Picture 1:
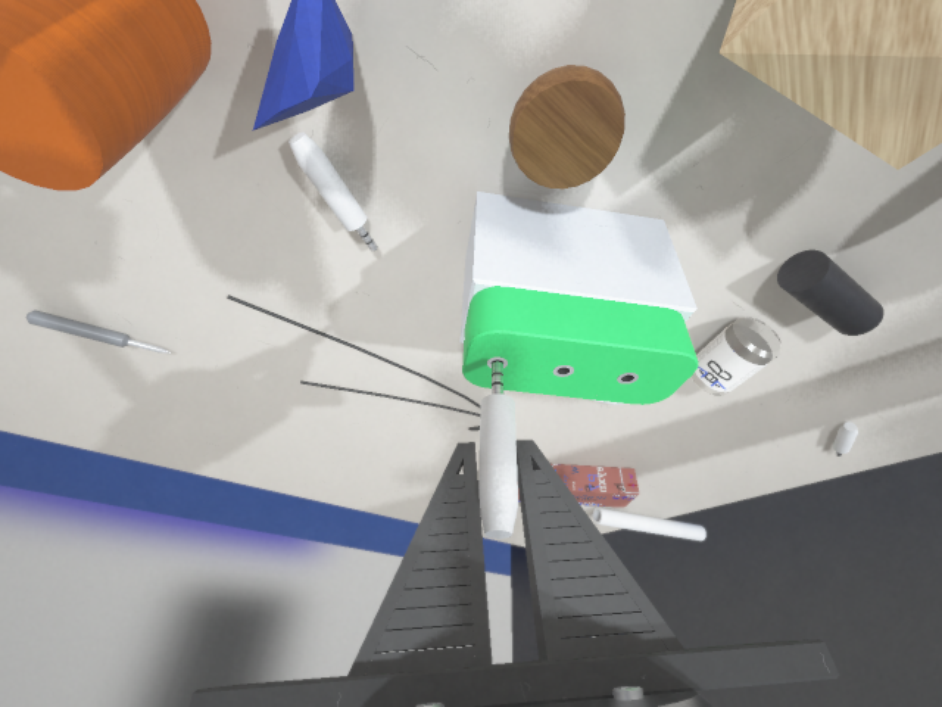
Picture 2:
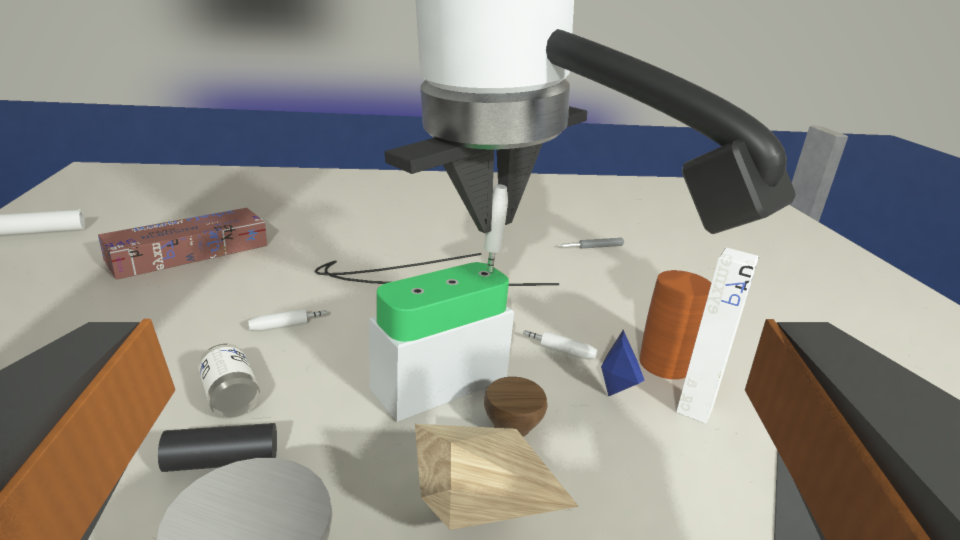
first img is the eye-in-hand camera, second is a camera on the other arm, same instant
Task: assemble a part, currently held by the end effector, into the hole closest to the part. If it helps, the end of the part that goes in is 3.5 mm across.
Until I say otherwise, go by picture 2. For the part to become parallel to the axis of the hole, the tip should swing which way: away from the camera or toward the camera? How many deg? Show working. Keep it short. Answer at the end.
Tip at (489, 271)
30 mm back along its center line: (496, 221)
If it were straight, that would be at (494, 220)
The difference has a component of 0.7 px toward the camera
At about 0.7 px/mm, that's 0.7 / 0.7 = 1.0 mm
Its tail end leans asin(1.0 / 30) = 2° that way, so its tip points away from the camera
Answer: 2° toward

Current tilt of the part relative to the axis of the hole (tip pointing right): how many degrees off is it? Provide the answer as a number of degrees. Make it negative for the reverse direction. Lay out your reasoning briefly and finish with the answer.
Tip at (489, 271)
30 mm back along its center line: (496, 221)
If it were straight, that would be at (494, 220)
The difference has a component of 1.9 px right
At about 1.9 px/mm, that's 1.9 / 1.9 = 1.0 mm
Its tail end leans asin(1.0 / 30) = 2° that way, so its tip points left
Answer: -2

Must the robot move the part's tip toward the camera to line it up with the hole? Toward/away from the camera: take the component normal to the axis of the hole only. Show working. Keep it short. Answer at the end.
Picture 2: tip at (489, 271), hole at (484, 273)
Picture 1: tip at (497, 364), hole at (497, 363)
Let g be the gap along the axis, d the offset away from picture 2's camera, and s the offset to the right in picture 2
s ≈ 2.9 mm
In picture 2 it looks 1.6 mm out along the axis: 0.89 g + 0.45 d = 1.6
In picture 1 it looks 0.0 mm across the axis (right is positive): -0.76 d - 0.65 s = 0.0
Solving: g = 3.1 mm, d = -2.5 mm
Answer: no
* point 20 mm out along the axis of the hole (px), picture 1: (497, 420)
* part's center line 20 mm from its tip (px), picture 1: (497, 422)
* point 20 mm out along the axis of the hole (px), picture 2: (487, 240)
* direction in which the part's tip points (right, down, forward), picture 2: [-0.10, 0.87, 0.47]
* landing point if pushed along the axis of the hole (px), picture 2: (489, 276)
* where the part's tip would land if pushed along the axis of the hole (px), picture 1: (497, 356)

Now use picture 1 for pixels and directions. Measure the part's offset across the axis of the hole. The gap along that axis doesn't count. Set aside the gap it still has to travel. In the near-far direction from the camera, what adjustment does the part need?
Move it farther from the camera.
